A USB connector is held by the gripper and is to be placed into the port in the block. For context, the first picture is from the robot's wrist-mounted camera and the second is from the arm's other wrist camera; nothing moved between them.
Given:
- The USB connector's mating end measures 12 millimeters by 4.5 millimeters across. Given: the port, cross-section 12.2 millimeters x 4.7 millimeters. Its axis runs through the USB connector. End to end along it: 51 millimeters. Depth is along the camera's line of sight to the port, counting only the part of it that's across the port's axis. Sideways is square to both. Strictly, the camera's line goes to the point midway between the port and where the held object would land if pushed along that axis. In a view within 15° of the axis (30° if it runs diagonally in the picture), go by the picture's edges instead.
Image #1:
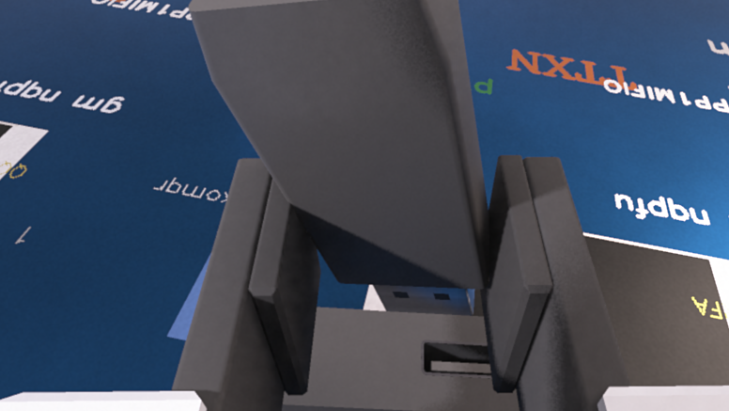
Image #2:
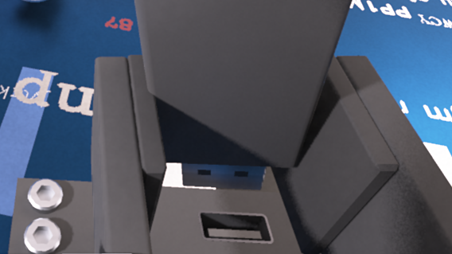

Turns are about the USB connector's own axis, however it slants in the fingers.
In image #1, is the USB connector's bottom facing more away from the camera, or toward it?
Away

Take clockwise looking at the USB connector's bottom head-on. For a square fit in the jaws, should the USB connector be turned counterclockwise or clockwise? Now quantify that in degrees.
Clockwise, 9°

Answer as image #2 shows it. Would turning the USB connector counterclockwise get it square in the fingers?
Yes

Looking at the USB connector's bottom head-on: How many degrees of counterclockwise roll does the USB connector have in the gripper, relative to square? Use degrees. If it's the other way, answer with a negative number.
9

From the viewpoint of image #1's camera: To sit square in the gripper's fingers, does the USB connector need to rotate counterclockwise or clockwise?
Counterclockwise
